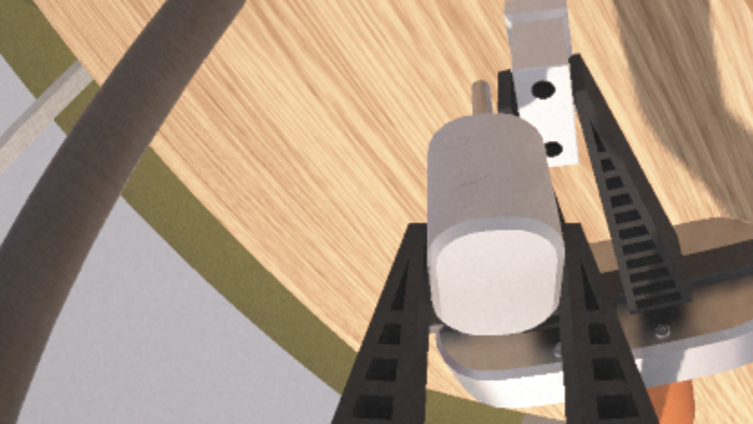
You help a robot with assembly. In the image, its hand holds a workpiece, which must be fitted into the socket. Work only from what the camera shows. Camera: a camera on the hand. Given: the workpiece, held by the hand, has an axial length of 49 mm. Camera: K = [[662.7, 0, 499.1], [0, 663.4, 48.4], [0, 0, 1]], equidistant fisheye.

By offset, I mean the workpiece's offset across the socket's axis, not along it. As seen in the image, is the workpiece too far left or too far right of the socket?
Too far left
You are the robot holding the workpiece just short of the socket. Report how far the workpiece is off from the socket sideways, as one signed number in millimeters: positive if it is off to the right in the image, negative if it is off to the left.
-16 mm
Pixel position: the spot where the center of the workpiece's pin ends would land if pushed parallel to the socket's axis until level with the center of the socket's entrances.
(481, 116)
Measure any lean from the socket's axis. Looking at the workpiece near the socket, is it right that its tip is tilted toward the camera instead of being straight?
No
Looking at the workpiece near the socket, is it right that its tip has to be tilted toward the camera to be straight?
Yes
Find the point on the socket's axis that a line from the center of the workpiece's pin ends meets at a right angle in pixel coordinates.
(547, 123)
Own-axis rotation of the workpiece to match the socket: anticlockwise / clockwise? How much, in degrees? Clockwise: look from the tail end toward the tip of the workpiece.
8.2° anticlockwise
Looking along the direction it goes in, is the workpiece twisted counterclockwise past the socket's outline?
No.
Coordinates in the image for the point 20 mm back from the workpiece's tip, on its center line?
(486, 178)
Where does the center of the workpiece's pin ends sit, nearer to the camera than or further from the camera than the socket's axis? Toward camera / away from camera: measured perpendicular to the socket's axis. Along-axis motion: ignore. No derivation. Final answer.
Nearer
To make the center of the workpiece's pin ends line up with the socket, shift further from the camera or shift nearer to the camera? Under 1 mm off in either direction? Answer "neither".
Further
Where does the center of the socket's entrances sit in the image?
(547, 120)
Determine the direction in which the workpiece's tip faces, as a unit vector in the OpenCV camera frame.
[-0.08, -0.55, 0.83]
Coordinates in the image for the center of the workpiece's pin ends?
(481, 118)
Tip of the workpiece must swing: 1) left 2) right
2
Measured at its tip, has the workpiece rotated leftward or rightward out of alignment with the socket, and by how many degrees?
Leftward, 4.9°
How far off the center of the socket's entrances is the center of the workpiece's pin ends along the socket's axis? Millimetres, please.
1 mm
